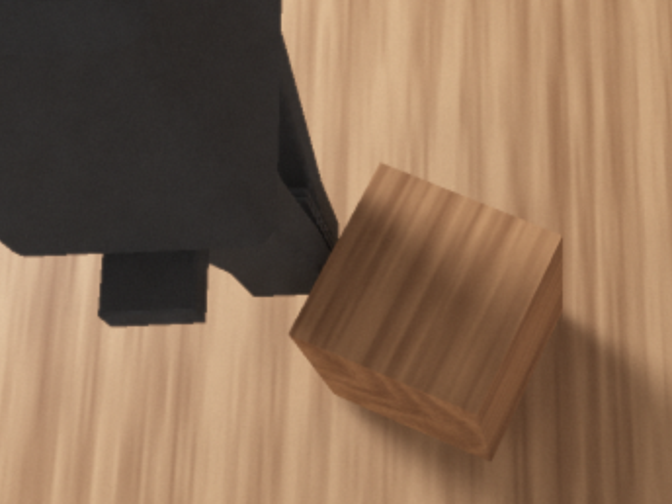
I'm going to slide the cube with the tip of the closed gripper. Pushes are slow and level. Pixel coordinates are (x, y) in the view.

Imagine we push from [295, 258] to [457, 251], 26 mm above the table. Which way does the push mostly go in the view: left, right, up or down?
right

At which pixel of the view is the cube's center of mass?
[439, 321]

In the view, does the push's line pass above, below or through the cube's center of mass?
Above it

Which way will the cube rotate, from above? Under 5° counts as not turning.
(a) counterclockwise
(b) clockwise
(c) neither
b
